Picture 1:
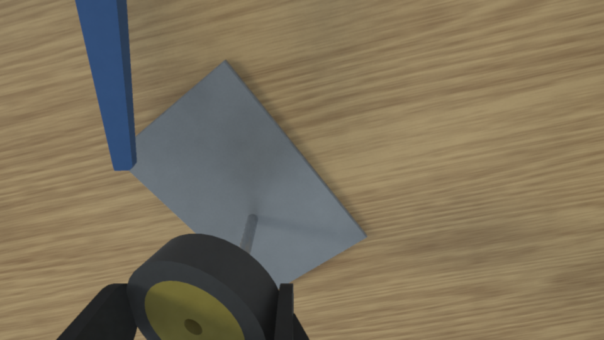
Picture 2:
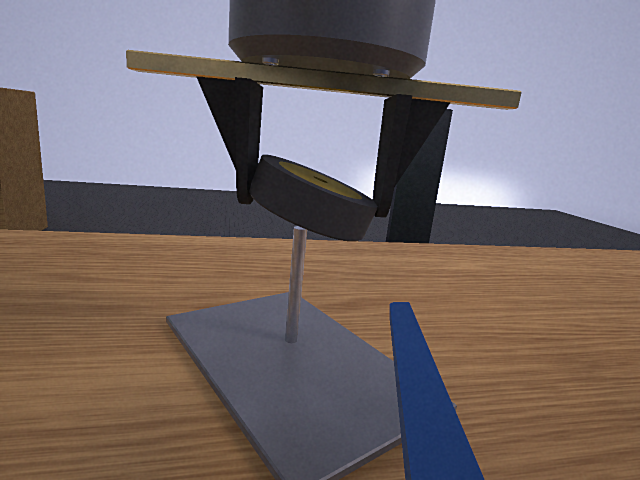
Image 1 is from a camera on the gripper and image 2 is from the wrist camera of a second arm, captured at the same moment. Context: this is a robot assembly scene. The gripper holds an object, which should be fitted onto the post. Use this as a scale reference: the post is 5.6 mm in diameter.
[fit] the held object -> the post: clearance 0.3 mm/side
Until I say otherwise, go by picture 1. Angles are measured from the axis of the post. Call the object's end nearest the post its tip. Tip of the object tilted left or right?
Right

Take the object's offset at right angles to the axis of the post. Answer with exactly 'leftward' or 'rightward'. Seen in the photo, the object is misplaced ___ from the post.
leftward

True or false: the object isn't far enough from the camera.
True
